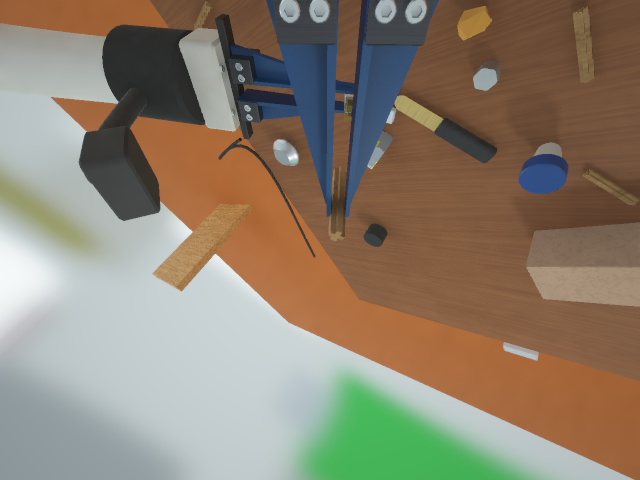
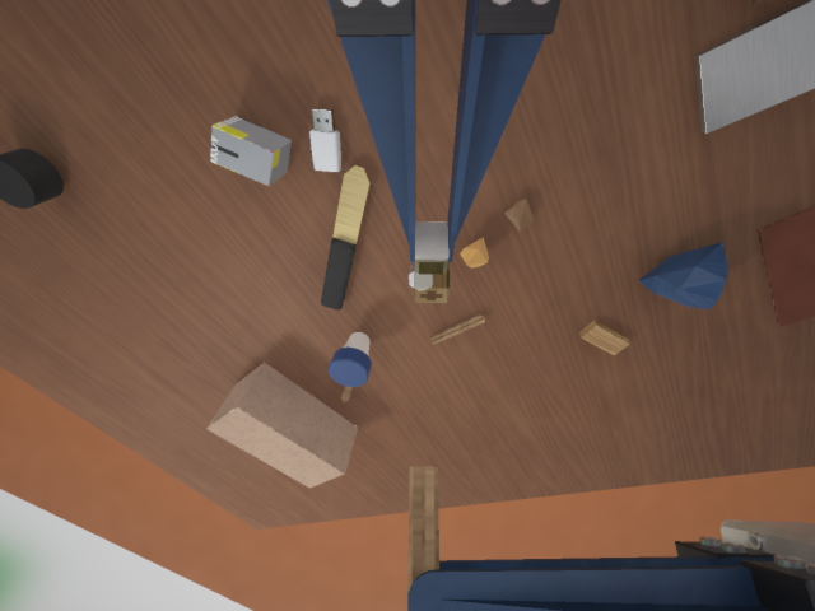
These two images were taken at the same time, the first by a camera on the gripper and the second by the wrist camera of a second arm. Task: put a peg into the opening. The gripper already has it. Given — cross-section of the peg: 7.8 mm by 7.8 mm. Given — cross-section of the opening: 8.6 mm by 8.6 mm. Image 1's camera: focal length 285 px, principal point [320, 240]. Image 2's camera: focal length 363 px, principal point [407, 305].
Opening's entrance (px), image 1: [354, 114]
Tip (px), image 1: [340, 171]
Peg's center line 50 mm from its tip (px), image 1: [336, 235]
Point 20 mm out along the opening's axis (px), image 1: [355, 129]
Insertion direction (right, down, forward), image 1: [0.04, -0.79, 0.61]
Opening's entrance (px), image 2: [431, 295]
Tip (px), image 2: [423, 466]
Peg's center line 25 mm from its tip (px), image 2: [423, 570]
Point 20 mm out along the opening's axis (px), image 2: [431, 345]
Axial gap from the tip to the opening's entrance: 60.2 mm
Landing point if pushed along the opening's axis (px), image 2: [424, 283]
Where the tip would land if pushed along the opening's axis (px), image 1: [339, 118]
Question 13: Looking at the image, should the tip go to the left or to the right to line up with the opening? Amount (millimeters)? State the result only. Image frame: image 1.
Right, 10.7 mm
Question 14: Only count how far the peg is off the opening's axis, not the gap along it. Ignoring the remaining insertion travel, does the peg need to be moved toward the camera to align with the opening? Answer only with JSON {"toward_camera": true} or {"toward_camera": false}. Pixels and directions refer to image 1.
{"toward_camera": true}
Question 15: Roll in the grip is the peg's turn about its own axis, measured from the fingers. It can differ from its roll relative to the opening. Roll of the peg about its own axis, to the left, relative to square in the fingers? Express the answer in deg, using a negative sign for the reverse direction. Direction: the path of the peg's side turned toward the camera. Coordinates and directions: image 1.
-24
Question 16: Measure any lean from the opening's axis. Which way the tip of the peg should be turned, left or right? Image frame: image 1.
It should be turned to the left.
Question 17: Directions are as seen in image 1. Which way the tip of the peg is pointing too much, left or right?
It points too much to the right.
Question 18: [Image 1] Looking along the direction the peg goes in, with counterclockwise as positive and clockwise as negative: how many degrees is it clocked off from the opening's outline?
-24°
